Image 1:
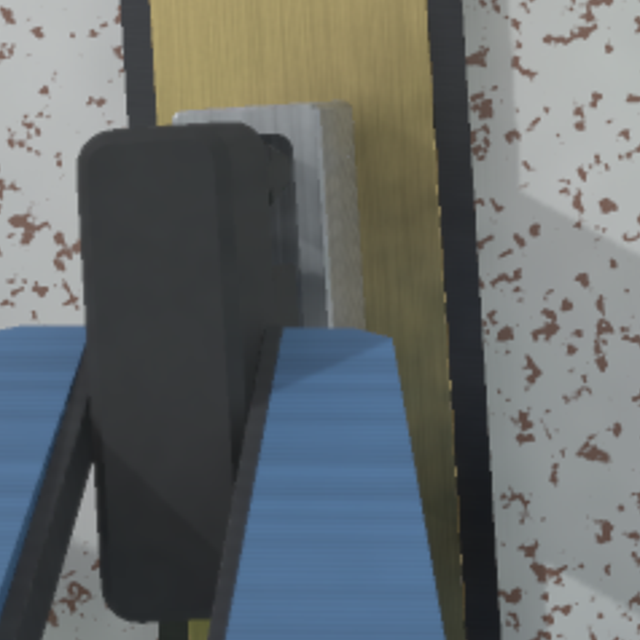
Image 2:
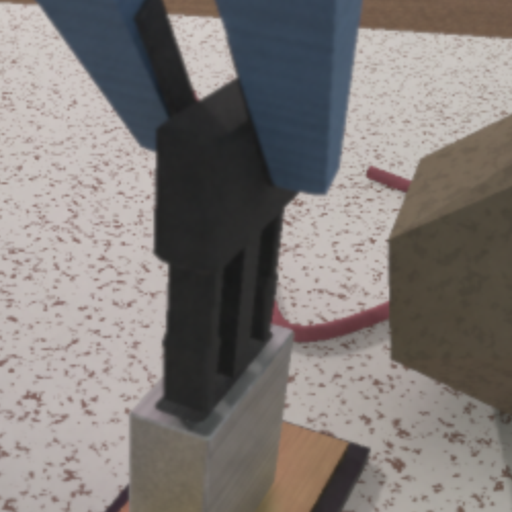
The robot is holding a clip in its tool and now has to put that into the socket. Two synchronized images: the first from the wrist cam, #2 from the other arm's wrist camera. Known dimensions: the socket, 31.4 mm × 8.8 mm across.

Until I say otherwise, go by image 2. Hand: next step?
It's lined up and straight, so push it straight in.

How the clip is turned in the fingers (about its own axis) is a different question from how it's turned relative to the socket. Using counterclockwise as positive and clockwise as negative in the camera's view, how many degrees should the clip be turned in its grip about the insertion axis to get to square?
-4°
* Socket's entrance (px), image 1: [256, 297]
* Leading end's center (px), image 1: [257, 296]
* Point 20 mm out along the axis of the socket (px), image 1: [220, 328]
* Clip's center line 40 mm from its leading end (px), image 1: [175, 365]
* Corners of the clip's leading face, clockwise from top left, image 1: [208, 158], [289, 153], [306, 435], [225, 440]
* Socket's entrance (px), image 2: [217, 368]
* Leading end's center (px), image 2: [219, 364]
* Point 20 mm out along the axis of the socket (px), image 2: [225, 260]
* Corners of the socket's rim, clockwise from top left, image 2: [231, 319], [276, 332], [201, 425], [150, 408]
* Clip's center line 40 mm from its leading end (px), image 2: [238, 127]
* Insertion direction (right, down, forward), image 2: [-0.05, 0.79, 0.61]
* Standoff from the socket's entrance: 1 mm
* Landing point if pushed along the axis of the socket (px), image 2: [219, 368]
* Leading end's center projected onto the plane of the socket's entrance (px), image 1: [258, 295]
